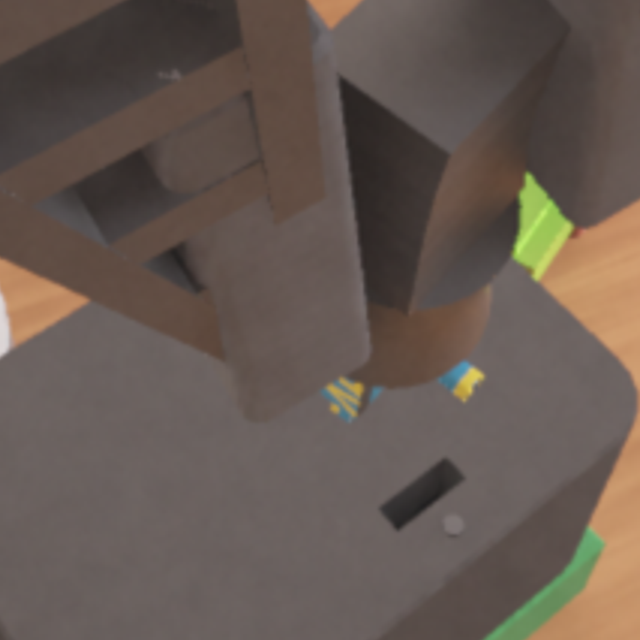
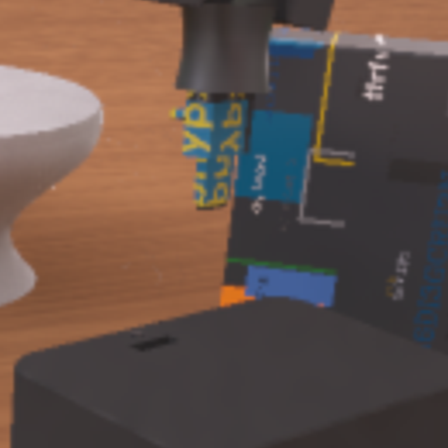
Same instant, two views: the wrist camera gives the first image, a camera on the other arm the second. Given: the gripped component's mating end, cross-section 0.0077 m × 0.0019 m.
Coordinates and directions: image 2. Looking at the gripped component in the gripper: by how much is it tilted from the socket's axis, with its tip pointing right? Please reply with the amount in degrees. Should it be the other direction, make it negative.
2

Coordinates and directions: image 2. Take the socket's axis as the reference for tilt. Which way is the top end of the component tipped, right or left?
It's tipped left.

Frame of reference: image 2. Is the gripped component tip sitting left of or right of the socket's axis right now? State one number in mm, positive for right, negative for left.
7

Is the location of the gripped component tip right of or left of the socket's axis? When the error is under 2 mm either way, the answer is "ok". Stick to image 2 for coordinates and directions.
Right

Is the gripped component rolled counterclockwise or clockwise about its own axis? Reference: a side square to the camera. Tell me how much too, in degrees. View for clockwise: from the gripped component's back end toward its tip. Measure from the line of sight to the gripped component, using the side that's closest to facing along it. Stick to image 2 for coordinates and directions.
Can't tell exactly from this view: somewhere between 46° clockwise and 13° clockwise. I'd look again from closer, or from another side.

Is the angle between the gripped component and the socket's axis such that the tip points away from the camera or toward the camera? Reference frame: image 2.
Toward

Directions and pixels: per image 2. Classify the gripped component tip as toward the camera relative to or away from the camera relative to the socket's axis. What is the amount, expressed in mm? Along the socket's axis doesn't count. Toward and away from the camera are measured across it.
Away, 2 mm

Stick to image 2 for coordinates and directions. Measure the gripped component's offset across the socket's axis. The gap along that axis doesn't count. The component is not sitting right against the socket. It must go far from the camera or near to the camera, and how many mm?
Near to the camera, by 2 mm.

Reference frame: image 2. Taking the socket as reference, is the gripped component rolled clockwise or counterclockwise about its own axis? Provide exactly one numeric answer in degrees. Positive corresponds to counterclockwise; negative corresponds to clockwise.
11

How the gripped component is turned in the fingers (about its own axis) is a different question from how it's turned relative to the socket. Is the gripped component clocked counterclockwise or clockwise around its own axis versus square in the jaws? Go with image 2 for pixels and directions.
Counterclockwise

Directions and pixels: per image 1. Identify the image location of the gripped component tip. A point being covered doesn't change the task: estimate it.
(368, 390)

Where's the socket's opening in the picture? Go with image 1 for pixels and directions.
(422, 493)

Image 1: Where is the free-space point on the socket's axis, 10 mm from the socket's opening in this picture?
(433, 443)

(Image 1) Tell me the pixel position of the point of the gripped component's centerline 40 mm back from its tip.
(428, 125)

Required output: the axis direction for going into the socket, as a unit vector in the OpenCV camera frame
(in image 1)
[-0.05, 0.63, 0.78]

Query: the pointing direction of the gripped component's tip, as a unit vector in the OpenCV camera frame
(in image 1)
[-0.06, 0.53, 0.85]

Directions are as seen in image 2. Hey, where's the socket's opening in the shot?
(154, 343)

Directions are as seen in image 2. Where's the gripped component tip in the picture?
(211, 208)

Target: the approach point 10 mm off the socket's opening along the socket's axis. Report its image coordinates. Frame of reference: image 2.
(160, 284)

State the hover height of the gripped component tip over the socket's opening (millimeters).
22 mm

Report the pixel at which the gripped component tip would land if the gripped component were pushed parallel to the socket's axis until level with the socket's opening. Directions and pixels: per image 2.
(196, 342)

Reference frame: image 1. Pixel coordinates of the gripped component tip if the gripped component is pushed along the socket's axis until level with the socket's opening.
(350, 508)

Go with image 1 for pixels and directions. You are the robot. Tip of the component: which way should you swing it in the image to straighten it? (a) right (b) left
a

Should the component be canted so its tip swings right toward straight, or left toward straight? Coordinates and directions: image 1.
Right

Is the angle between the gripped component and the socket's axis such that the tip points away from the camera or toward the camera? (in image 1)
Away

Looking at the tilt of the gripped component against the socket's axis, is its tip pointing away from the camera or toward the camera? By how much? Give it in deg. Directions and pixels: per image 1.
Away, 7°
